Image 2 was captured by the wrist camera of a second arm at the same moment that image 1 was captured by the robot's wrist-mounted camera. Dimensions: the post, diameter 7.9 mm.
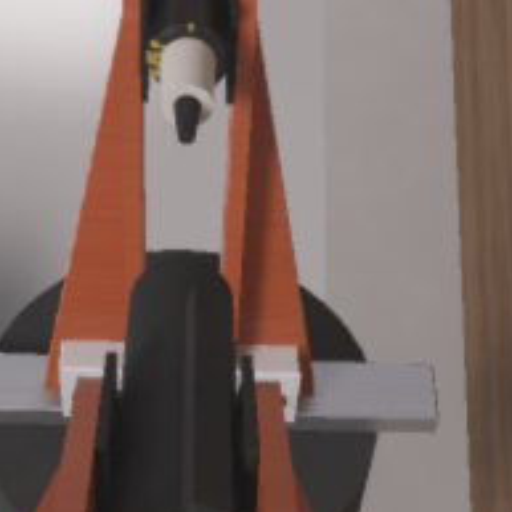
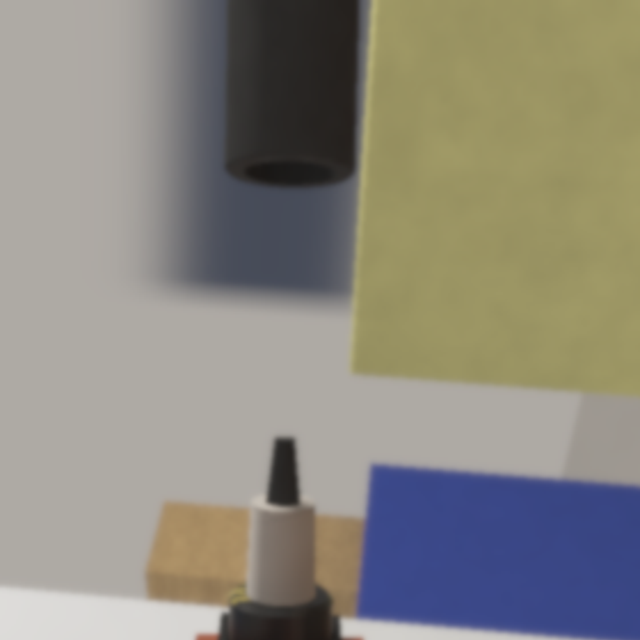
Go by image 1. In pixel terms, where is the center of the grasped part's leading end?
(181, 303)
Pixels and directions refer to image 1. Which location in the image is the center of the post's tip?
(186, 138)
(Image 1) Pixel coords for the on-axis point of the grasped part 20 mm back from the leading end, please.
(178, 392)
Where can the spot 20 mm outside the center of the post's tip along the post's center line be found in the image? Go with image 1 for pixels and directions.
(184, 236)
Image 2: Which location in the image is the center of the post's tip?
(284, 438)
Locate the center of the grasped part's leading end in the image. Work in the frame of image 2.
(289, 173)
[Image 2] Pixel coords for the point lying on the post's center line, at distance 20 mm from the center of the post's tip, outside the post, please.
(289, 248)
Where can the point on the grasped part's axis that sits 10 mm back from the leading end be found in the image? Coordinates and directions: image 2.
(292, 66)
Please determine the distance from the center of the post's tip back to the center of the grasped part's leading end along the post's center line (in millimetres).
27.3
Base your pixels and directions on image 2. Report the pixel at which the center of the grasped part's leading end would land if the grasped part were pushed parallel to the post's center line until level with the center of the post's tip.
(283, 448)
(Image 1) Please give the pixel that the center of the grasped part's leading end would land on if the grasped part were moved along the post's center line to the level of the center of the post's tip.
(184, 164)
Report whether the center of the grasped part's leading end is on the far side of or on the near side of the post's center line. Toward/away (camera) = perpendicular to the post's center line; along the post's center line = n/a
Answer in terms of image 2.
Near side
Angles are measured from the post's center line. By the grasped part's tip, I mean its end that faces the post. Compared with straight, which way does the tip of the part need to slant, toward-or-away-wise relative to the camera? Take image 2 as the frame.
Away from the camera
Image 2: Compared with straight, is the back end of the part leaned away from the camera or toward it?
Away from the camera
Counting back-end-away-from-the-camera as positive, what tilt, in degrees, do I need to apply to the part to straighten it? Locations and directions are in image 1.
15 degrees
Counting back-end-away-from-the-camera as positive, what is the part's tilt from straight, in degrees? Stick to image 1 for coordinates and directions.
-15 degrees
